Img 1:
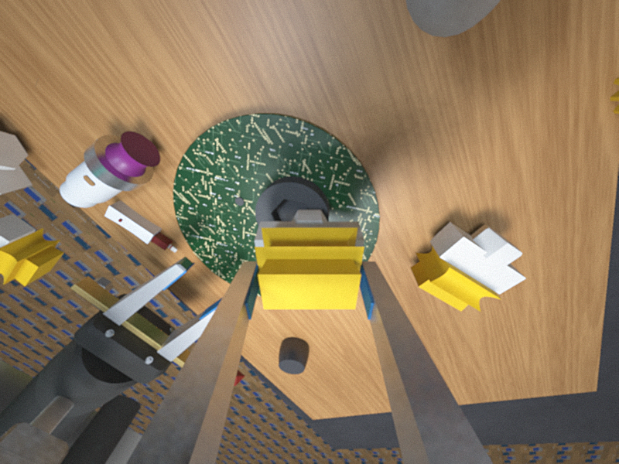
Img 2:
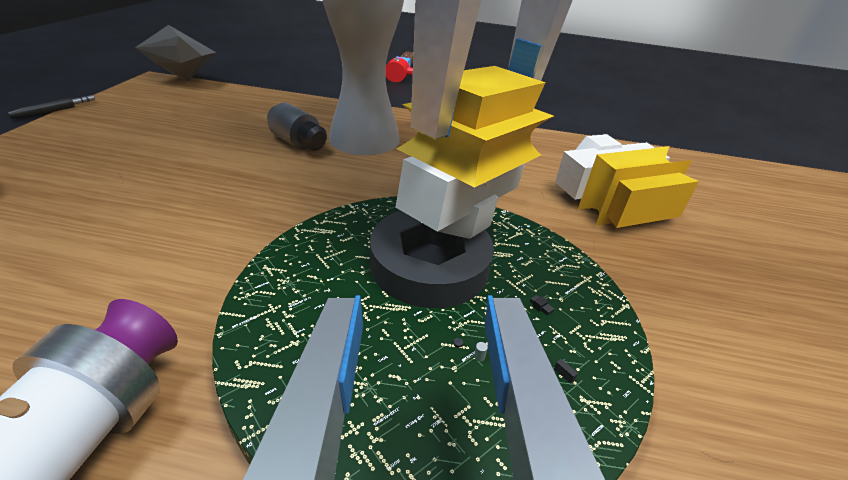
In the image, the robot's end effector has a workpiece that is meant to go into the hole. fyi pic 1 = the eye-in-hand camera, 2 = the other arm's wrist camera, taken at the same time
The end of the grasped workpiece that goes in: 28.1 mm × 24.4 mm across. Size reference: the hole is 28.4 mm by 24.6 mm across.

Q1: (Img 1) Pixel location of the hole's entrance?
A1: (291, 218)
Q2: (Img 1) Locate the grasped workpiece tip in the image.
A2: (309, 225)
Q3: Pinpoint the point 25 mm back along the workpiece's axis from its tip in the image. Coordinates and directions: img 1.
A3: (309, 248)
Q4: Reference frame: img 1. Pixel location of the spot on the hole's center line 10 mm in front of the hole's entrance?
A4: (288, 225)
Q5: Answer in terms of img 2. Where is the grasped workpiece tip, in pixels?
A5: (456, 220)
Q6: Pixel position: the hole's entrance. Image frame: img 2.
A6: (432, 241)
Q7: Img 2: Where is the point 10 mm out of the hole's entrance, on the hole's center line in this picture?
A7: (434, 221)
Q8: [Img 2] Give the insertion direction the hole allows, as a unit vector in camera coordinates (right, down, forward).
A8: [-0.07, 0.79, 0.61]
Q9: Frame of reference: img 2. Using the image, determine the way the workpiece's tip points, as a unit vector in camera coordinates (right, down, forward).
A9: [-0.16, 0.82, 0.55]
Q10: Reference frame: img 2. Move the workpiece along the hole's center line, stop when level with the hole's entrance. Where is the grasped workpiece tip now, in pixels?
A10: (455, 230)
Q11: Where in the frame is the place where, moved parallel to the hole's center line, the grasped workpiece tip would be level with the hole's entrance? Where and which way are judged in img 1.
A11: (310, 221)
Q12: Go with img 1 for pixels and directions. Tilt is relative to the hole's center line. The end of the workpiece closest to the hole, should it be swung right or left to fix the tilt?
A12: It should be swung right.
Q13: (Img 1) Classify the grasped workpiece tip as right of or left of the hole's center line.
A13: right
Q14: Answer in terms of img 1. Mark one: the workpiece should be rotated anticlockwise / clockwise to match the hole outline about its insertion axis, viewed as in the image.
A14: clockwise
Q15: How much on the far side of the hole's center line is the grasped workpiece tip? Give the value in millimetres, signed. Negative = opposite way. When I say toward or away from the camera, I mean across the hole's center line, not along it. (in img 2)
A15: +9.4
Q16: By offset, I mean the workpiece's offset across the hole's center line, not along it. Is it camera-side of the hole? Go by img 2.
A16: No.
